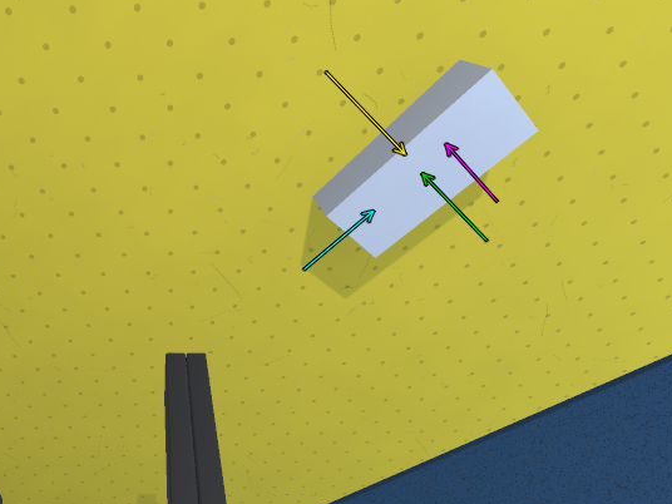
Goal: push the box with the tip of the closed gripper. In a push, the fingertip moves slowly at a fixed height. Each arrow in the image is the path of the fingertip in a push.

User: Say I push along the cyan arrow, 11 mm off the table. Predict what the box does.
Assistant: It slides along with almost no turn.
